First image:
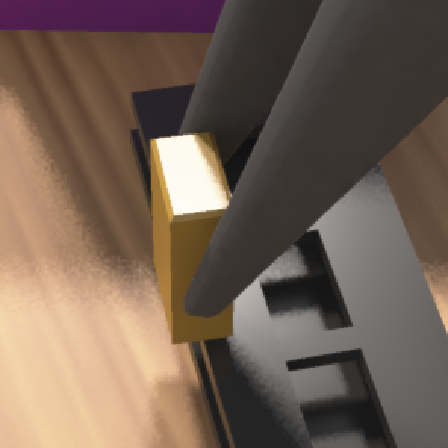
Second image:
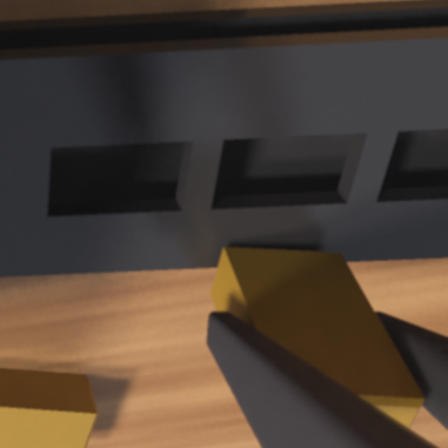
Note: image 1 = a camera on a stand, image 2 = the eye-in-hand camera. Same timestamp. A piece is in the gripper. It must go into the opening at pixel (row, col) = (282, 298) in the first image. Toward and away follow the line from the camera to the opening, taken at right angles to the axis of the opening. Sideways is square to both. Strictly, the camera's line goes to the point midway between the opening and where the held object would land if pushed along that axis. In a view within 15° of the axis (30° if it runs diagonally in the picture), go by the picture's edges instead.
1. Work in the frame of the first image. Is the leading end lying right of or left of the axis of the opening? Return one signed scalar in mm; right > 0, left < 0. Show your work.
Leading end at (192, 301), opening at (298, 282)
Gap along the axis ≈ 0.8 mm
Pushed straight in, it lands at (192, 304)
Its miss has a component of 103.1 px left
Scale that way ≈ 6.71 px/mm
Offset = 103.1 / 6.71 = 15.4 mm
Answer: -15.4
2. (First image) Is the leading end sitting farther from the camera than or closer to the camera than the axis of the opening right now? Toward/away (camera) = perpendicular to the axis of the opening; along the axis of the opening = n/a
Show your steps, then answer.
The first image: leading end at (192, 301), opening at (298, 282)
The second image: leading end at (272, 270), opening at (286, 172)
Let g be the gap along the axis, d the offset away from the first image's camera, and s the offset to the right in the first image
s ≈ -15.4 mm
In the first image it looks -5.1 mm out along the axis: 0.61 g + 0.79 d + 0.04 s = -5.1
In the second image it looks 10.7 mm out along the axis: 0.66 g - 0.63 d - 0.41 s = 10.7
Solving: g = 0.7 mm, d = -6.2 mm
Answer: Closer
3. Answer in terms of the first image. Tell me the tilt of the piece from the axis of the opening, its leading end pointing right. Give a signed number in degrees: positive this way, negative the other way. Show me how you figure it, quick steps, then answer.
Leading end at (192, 301)
20 mm back along its center line: (192, 208)
If it were straight, that would be at (198, 215)
The difference has a component of 7.3 px left
At about 7.18 px/mm, that's 7.3 / 7.18 = 1.0 mm
Its rear end leans asin(1.0 / 20) = 3° that way, so its leading end points right
Answer: 3
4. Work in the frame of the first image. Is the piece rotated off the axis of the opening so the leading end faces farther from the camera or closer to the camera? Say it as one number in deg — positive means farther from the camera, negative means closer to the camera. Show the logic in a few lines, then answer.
If it were straight, the piece would be seen about 37° from end-on
It's seen about 41° from end-on
Its rear end leans 41 - 37 = 4° farther from the camera, so its leading end points closer to the camera
Answer: -4
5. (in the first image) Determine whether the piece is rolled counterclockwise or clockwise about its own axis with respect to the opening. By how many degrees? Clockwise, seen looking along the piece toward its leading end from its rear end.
Clockwise, 3°
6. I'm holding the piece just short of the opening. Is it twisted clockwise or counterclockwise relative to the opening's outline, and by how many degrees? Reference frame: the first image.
Clockwise, 3 degrees.
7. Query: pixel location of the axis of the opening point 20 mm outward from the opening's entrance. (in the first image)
(311, 197)
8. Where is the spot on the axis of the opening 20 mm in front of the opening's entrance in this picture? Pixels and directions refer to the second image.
(358, 268)
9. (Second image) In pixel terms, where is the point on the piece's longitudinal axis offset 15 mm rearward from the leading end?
(308, 348)
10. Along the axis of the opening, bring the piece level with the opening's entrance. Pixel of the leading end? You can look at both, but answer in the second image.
(270, 266)
